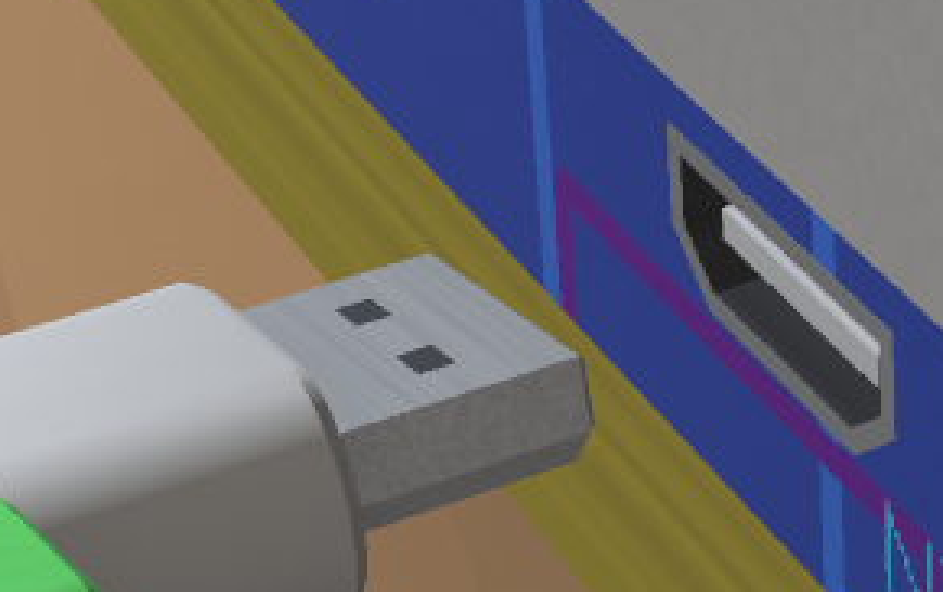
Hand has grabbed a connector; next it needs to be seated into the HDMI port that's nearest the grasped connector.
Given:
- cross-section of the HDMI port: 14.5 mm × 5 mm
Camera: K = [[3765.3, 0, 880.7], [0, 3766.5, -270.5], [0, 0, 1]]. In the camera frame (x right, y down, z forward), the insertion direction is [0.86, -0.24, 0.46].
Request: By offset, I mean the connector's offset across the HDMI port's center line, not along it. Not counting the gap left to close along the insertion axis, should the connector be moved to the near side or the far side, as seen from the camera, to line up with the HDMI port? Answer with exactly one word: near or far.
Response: near
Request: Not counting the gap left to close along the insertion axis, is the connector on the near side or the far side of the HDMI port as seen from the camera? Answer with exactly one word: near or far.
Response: far
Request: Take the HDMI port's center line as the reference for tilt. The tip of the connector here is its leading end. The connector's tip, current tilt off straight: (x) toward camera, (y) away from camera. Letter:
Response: x
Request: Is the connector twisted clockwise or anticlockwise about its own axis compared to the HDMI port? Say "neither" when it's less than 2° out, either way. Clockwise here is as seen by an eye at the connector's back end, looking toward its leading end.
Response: Anticlockwise
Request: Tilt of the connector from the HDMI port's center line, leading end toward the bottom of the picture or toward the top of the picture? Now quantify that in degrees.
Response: 1° down
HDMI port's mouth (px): (778, 302)
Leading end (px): (517, 359)
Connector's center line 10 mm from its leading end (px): (249, 446)
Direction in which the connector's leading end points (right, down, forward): [0.87, -0.22, 0.43]
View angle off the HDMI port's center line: 67°
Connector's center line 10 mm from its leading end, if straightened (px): (253, 451)
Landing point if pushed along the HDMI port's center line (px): (752, 277)
